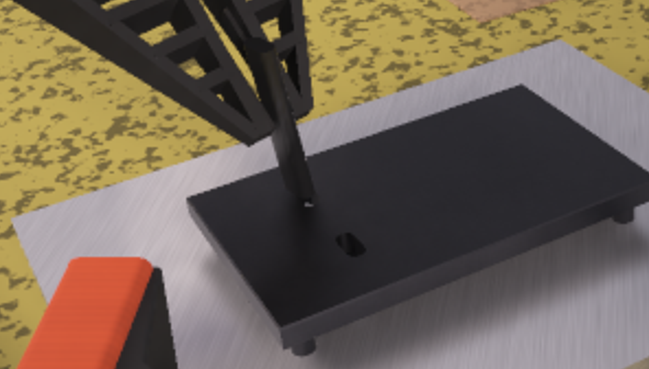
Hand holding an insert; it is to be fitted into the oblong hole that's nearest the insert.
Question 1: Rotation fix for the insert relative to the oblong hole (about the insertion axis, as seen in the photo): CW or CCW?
CW

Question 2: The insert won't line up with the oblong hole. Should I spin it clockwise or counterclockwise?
Spin it 11° clockwise.

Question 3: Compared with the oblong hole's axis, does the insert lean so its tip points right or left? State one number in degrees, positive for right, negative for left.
5

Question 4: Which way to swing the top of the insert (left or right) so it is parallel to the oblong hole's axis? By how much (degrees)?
5° right

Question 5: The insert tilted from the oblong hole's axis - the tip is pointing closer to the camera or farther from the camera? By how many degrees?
1° farther

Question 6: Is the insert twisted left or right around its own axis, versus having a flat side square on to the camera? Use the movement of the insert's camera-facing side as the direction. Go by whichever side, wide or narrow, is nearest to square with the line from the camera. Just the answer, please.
Right

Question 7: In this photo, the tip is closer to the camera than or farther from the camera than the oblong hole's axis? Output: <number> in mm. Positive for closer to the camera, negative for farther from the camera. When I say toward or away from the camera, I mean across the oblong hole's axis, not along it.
0.3
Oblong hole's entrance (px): [306, 194]
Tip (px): [300, 189]
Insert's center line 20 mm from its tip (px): [277, 110]
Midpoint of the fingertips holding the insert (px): [281, 127]
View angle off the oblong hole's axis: 58°
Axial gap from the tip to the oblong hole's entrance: 1.8 mm
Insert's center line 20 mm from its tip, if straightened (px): [286, 107]
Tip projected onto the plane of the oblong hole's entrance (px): [301, 196]
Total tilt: 5°
